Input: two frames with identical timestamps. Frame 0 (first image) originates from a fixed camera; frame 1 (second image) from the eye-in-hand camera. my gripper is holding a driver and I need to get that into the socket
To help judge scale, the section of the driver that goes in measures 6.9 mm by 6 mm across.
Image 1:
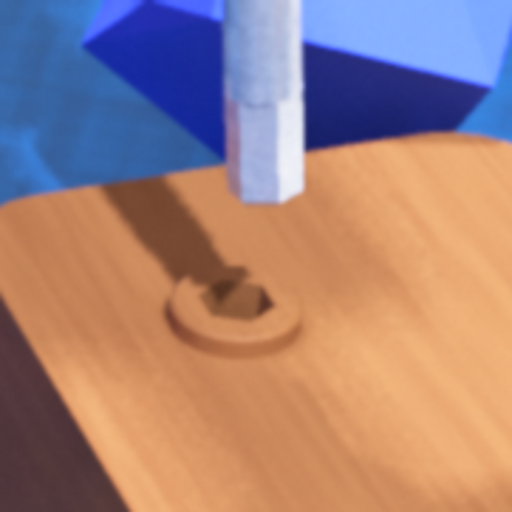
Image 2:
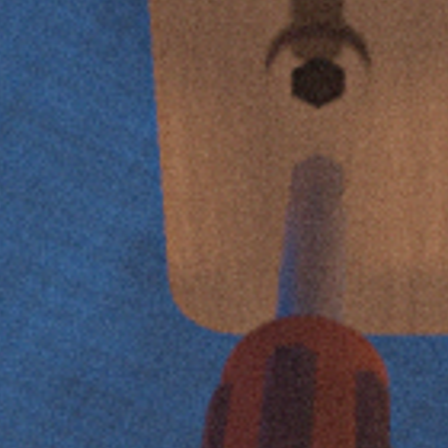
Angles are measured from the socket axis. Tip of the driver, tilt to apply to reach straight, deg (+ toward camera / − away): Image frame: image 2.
13°

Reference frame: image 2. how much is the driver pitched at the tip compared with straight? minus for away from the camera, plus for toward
-13°

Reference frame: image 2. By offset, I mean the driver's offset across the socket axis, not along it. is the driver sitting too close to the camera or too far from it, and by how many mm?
too far from the camera, 4 mm

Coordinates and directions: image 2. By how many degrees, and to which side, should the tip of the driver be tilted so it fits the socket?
2° to the left
